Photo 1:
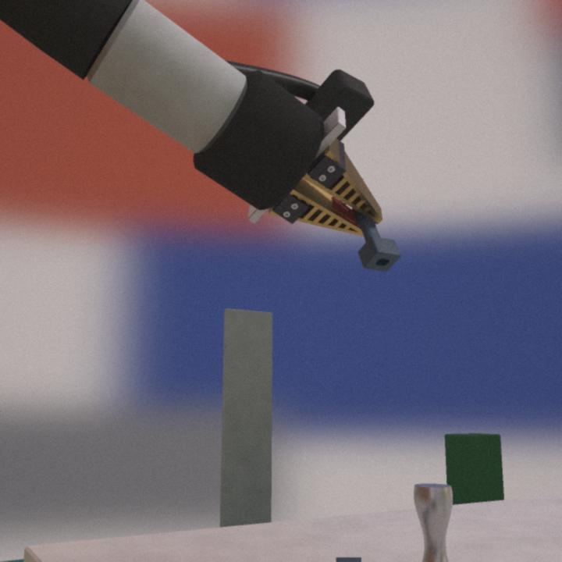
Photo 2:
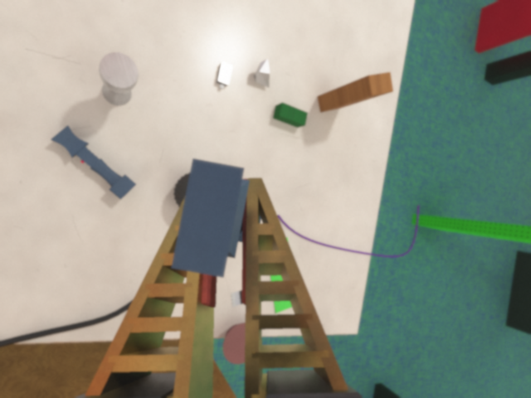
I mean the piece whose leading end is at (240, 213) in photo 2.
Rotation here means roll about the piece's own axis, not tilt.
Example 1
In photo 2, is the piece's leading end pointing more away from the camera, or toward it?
Away

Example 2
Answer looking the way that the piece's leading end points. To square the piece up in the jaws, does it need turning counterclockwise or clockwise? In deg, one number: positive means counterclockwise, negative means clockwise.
12
